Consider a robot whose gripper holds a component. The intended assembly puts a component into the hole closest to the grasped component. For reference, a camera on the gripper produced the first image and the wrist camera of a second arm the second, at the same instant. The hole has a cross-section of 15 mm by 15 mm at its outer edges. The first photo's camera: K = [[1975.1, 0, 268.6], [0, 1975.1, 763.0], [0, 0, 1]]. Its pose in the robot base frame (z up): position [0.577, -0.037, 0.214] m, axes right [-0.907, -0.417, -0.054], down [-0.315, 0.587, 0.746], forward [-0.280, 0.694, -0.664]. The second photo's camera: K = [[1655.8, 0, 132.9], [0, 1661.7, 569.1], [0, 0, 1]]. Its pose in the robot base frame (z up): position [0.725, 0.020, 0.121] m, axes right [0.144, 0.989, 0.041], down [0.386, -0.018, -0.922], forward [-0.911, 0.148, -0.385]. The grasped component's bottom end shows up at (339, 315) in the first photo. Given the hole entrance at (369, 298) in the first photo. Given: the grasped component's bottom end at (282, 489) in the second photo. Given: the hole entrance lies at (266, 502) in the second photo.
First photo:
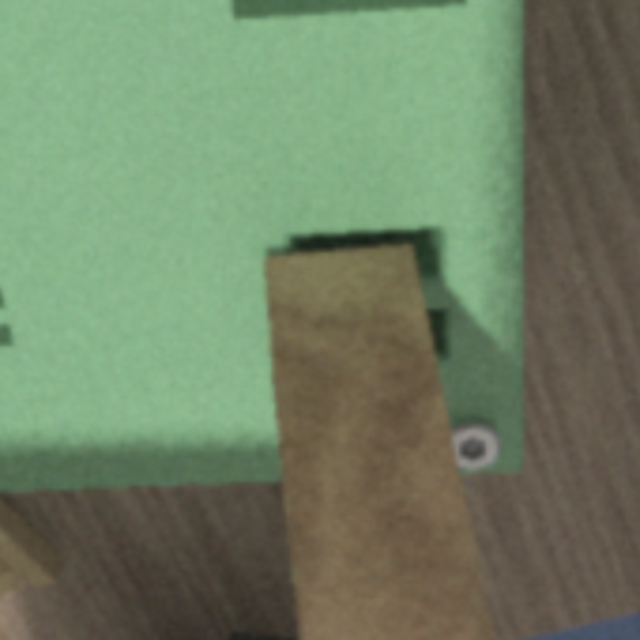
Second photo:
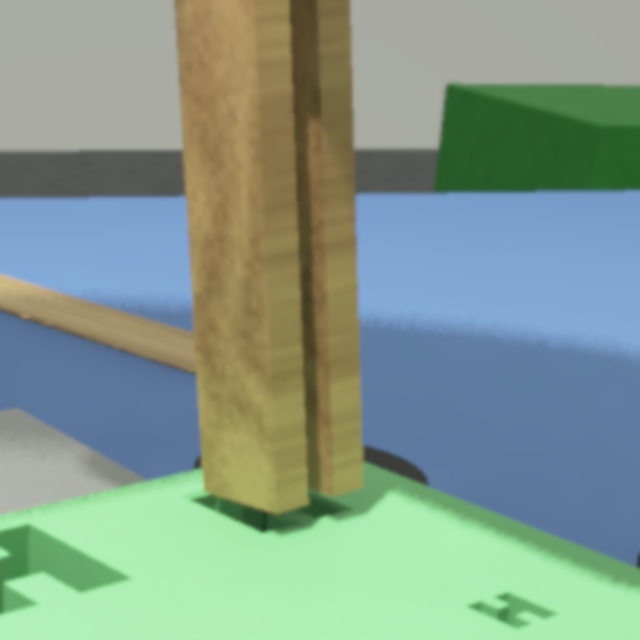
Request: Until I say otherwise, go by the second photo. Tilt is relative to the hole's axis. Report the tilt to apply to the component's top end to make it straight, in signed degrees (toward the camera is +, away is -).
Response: +3°
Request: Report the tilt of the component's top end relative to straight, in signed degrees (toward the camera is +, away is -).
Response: -3°
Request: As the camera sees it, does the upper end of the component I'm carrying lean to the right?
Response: No
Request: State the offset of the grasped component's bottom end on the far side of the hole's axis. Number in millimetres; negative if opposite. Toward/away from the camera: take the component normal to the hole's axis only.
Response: -2.1
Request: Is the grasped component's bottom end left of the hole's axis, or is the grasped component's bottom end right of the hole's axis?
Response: Right
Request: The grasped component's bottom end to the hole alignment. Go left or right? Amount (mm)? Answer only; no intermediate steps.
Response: Left, 2.0 mm
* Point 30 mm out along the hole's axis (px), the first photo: (362, 493)
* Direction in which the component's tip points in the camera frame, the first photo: [-0.06, -0.70, 0.71]
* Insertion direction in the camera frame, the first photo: [0.05, -0.75, 0.66]
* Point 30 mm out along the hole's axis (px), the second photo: (283, 274)
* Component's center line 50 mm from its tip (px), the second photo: (265, 85)
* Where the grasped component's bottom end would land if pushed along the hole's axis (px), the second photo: (281, 509)
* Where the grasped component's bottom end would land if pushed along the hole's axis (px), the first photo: (340, 300)
